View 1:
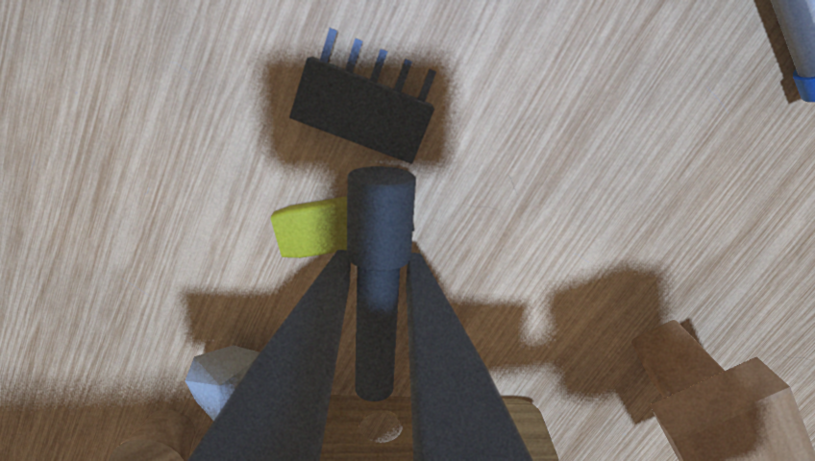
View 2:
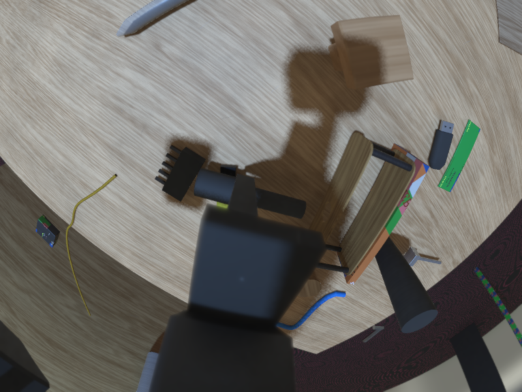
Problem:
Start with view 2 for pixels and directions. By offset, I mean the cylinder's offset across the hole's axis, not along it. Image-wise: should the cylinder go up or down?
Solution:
Up
